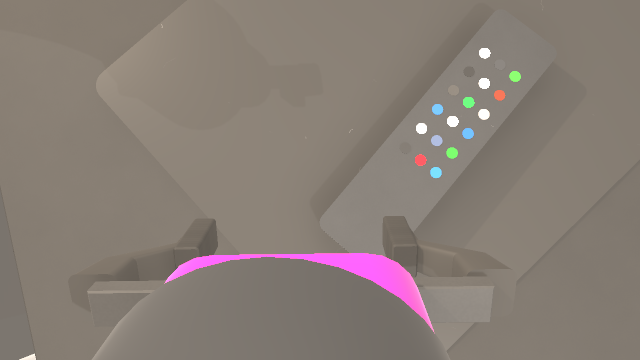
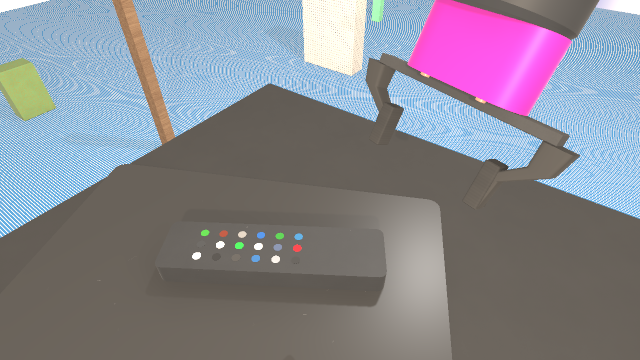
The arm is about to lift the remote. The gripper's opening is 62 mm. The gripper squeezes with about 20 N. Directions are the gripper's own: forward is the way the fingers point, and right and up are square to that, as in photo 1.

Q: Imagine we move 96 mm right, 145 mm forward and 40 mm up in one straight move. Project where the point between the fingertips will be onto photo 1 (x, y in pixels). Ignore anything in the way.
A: (455, 82)

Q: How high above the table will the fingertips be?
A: 10 mm

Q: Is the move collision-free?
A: No
